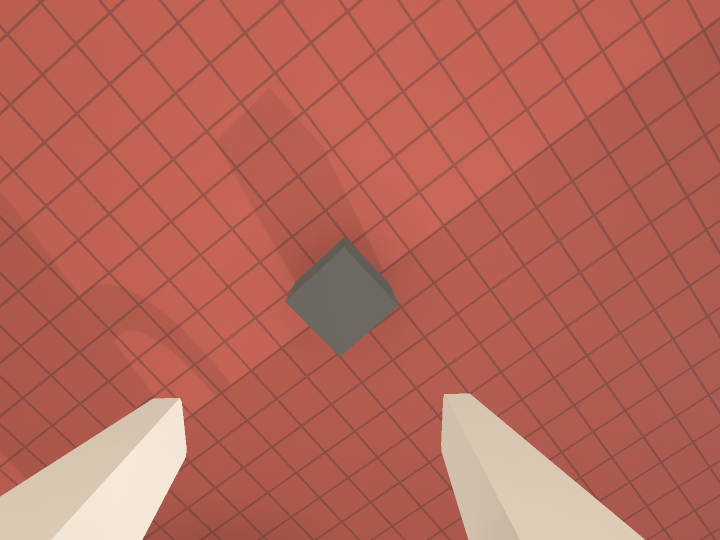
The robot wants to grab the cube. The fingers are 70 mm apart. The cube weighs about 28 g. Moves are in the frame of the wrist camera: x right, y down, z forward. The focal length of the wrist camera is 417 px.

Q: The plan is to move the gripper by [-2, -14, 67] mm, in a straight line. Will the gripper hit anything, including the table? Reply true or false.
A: false

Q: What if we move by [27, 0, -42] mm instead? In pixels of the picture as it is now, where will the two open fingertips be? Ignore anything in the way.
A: [237, 517] and [642, 508]

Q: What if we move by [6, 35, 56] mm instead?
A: [256, 462] and [429, 458]
